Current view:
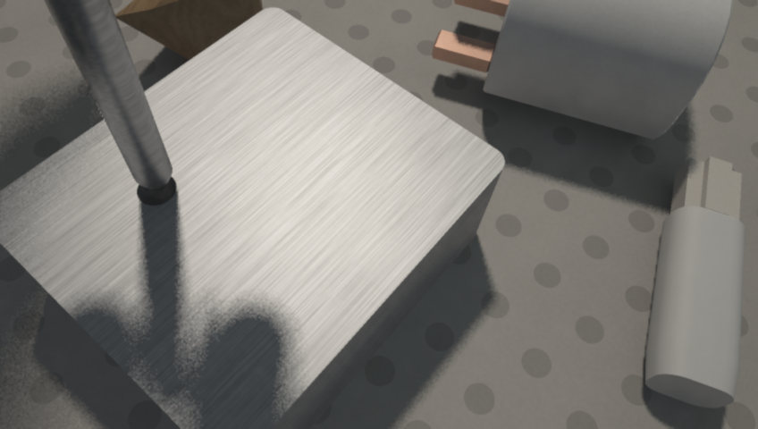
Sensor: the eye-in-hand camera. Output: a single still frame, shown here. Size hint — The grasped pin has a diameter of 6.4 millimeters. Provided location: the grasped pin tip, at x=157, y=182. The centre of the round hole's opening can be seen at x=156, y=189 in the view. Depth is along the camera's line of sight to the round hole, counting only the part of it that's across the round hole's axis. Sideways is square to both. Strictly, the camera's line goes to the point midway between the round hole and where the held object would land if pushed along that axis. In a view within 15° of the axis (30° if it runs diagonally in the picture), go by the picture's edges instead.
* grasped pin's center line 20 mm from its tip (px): x=126, y=110
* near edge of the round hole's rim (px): x=164, y=203
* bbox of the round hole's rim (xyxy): [136, 173, 176, 205]
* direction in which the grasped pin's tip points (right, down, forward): [-0.12, 0.46, 0.88]
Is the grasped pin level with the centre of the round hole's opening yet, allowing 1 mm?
yes
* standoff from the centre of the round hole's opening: 0.3 mm
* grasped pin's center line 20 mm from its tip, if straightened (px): x=116, y=106
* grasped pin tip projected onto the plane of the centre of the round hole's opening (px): x=158, y=183
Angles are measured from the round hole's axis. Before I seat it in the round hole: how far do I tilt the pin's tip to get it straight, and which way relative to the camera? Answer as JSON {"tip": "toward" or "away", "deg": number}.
{"tip": "toward", "deg": 4}
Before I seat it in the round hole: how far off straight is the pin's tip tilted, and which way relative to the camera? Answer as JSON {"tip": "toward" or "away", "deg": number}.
{"tip": "away", "deg": 4}
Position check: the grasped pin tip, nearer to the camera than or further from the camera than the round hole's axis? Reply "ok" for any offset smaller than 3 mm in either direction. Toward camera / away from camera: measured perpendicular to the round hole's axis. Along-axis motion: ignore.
ok
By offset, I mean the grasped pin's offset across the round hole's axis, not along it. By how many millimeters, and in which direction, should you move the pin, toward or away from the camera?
0.9 mm toward the camera
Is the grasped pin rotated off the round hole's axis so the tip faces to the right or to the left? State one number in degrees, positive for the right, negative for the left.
-2
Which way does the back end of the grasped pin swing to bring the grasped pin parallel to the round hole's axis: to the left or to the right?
left
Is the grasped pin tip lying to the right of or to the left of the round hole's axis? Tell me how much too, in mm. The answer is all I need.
0.6 mm right
